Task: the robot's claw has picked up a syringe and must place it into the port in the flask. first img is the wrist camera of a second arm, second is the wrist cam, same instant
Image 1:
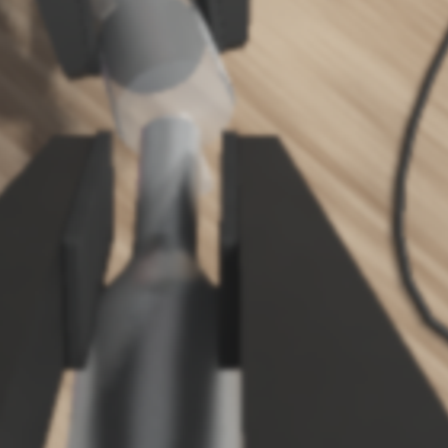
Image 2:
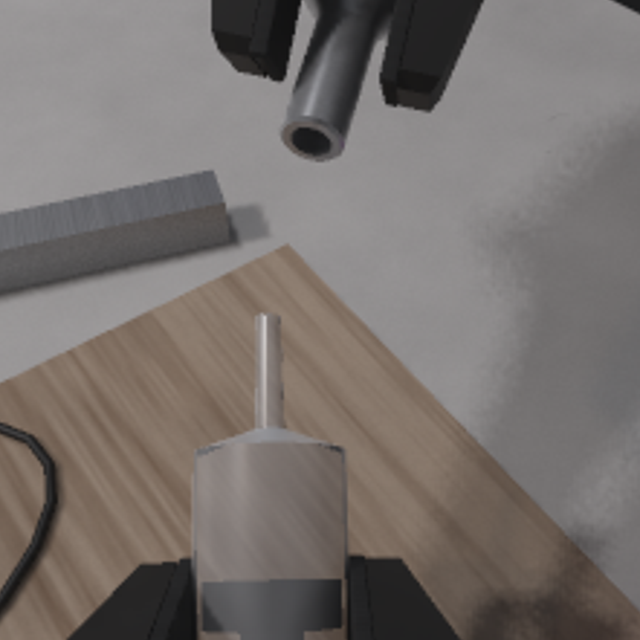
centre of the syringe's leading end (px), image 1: (202, 187)
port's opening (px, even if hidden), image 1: (171, 132)
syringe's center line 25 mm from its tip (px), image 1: (167, 87)
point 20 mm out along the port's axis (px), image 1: (176, 14)
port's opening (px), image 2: (311, 141)
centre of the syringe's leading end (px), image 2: (268, 316)
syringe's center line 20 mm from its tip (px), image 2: (270, 461)
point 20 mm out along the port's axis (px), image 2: (264, 288)
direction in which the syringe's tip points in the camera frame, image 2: [-0.02, -0.98, 0.18]
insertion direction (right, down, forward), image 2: [0.24, -0.89, 0.39]
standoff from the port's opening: 9 mm
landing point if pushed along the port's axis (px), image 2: (286, 259)
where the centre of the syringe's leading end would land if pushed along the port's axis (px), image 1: (201, 244)

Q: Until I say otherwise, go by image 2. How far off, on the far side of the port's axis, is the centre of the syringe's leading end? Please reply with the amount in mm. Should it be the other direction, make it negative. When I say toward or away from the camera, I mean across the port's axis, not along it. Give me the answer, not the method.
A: 27

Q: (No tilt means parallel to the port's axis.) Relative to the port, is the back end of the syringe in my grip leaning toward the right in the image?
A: Yes

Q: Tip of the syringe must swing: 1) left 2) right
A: 2

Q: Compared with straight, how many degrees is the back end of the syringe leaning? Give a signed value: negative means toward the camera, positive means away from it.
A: +11°
